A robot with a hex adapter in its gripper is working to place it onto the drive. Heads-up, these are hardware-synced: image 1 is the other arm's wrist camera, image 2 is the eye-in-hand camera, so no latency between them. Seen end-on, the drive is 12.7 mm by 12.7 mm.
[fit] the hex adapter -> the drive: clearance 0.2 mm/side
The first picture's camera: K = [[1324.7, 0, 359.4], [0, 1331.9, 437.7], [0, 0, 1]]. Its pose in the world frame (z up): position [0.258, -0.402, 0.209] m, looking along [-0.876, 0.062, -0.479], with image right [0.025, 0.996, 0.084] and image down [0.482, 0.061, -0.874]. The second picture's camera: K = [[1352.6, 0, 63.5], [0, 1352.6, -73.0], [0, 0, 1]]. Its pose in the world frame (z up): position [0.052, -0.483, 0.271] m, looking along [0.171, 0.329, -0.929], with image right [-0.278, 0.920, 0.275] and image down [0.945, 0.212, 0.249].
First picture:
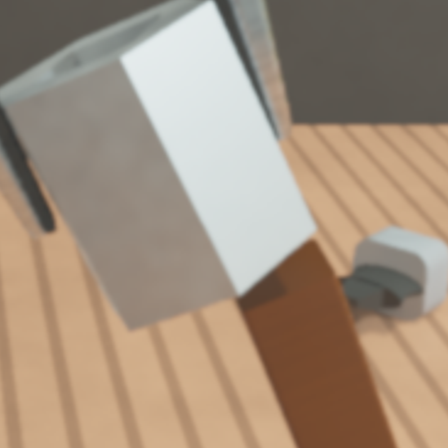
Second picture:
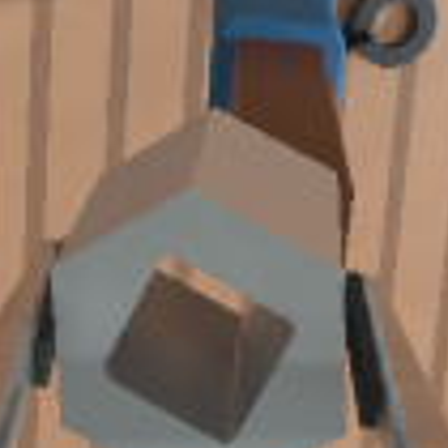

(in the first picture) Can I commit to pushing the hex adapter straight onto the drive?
Not yet. Tilt the hex adapter's tail end 4° to the right and 6° nearer to the camera, pivoting on its leading end. Turn it 22° anticlockwise, as seen from its tail end. Shift the hex adapter 7.7 mm to the right. Then slide it straight on.
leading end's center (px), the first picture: [210, 268]
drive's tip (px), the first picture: [279, 274]
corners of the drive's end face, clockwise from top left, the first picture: [224, 273], [314, 236], [337, 274], [240, 313]
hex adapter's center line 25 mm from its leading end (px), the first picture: [114, 80]
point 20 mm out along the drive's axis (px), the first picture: [222, 127]
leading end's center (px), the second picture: [220, 238]
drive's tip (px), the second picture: [290, 230]
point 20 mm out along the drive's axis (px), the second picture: [299, 323]
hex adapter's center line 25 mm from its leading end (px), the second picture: [201, 332]
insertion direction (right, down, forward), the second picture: [0.12, -0.23, 0.97]
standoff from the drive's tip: 4.1 mm
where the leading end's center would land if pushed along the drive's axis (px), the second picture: [220, 221]
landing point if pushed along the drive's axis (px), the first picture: [221, 296]
